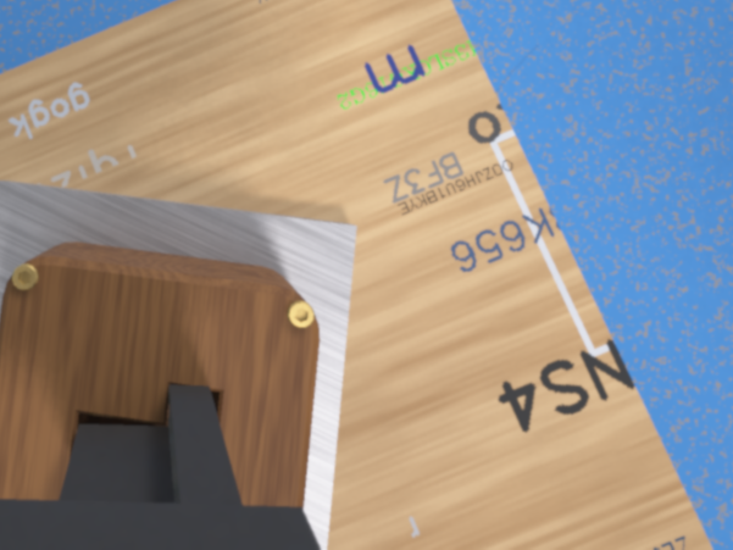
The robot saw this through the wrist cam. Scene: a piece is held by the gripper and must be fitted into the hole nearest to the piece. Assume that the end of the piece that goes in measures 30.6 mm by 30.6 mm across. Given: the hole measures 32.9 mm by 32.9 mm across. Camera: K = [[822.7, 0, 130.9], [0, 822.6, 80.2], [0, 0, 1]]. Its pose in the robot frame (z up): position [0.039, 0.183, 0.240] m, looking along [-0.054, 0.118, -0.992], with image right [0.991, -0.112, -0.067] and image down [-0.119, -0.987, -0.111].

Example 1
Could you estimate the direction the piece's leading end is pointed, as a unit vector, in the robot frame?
[-0.05, 0.01, -1.00]
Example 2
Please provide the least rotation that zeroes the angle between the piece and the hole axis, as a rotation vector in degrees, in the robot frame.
[-1, -3, 0]
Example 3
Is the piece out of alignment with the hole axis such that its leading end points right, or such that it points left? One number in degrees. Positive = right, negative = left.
-3
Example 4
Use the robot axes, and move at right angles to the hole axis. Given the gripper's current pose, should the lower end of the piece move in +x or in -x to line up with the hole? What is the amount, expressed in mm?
-x, 0.3 mm
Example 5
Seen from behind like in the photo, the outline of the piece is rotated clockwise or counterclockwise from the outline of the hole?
counterclockwise
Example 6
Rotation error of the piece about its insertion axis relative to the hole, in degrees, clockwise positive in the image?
-6
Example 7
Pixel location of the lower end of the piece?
[143, 451]
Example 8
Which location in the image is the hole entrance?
[142, 454]
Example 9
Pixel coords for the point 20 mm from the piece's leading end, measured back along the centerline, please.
[142, 483]
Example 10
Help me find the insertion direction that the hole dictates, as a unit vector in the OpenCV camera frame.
[0.07, 0.11, 0.99]
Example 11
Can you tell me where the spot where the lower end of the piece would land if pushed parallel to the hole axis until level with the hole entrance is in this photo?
[143, 450]
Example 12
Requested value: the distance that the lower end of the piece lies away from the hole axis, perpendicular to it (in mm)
0.9 mm
